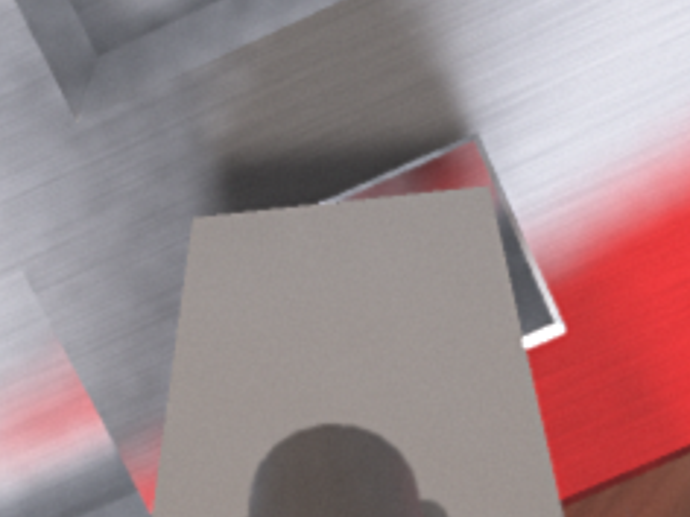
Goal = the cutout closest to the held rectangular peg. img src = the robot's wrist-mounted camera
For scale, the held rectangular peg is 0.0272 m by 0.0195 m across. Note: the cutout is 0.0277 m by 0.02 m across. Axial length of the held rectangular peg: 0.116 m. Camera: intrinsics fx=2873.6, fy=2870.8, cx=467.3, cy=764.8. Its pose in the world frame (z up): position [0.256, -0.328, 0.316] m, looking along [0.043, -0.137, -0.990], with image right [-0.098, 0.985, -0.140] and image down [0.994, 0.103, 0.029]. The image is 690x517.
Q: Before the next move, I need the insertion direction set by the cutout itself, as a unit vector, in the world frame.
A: [-0.40, -0.21, -0.89]
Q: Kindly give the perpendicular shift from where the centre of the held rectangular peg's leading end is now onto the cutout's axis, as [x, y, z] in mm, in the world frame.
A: [2.1, 3.2, -1.7]
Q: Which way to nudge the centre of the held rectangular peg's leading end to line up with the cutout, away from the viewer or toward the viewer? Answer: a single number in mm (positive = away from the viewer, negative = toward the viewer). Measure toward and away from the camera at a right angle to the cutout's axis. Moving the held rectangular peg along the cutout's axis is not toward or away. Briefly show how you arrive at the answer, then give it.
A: Tip at [352, 301], cutout at [385, 293]
Gap along the axis ≈ 11.2 mm
Pushed straight in, it lands at [351, 267]
Its miss has a component of 28.4 px toward the viewer
Scale that way ≈ 10.03 px/mm
Offset = 28.4 / 10.03 = 2.8 mm
Final answer: 2.8
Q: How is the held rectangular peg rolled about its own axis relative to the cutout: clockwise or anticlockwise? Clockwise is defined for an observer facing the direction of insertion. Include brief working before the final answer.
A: Across its tip, its midline runs from [219, 315] to [486, 286]
Matched to the cutout, that would run from [232, 355] to [475, 246]
So it's rolled about 18° clockwise
Final answer: clockwise
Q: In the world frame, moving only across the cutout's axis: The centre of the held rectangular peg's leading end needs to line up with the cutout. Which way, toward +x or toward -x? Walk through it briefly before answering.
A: Move to the right ≈ 3.1 mm, along [-0.15, 0.97, -0.17]
Move away from the viewer ≈ 2.8 mm, along [0.91, 0.06, -0.42]
x: 3.1 × -0.15 + 2.8 × 0.91 = 2.1 mm
Final answer: +x
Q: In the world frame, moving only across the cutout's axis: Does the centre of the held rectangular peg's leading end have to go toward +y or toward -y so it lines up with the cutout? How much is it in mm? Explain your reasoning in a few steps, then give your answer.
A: Move to the right ≈ 3.1 mm, along [-0.15, 0.97, -0.17]
Move away from the viewer ≈ 2.8 mm, along [0.91, 0.06, -0.42]
y: 3.1 × 0.97 + 2.8 × 0.06 = 3.2 mm
Final answer: 3.2 mm +y
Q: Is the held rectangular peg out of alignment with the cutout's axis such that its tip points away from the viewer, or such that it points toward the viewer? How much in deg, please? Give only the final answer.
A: 0°
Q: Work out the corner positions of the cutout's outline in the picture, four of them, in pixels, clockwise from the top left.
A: [210, 260], [474, 142], [556, 326], [299, 439]
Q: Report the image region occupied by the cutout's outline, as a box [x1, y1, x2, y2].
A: [210, 142, 556, 439]
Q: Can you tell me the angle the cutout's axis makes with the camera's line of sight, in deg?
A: 17
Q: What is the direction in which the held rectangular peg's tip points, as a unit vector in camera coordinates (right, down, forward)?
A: [-0.05, -0.43, 0.90]
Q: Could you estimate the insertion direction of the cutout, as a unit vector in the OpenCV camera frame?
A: [-0.05, -0.44, 0.90]
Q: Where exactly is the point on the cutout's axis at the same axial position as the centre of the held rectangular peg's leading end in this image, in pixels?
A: [387, 329]
